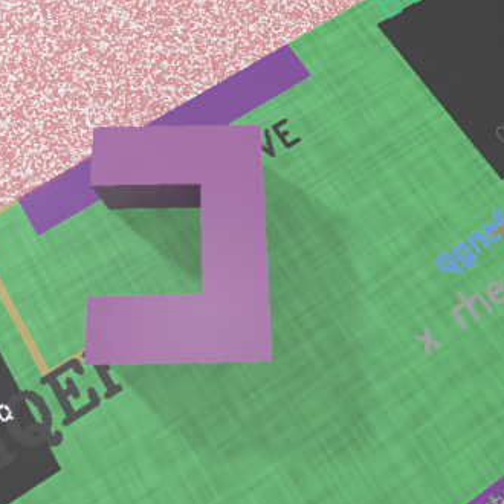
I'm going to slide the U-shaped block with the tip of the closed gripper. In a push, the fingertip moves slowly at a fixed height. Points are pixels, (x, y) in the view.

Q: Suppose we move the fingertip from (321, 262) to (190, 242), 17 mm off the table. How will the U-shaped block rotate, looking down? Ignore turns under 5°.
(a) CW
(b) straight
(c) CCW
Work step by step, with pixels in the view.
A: In the view, it goes mostly left.
The center of mass is at (192, 246).
The push's line passes through the center of mass.
Pushing left, through the center of mass, slides it with almost no turn.
Answer: b
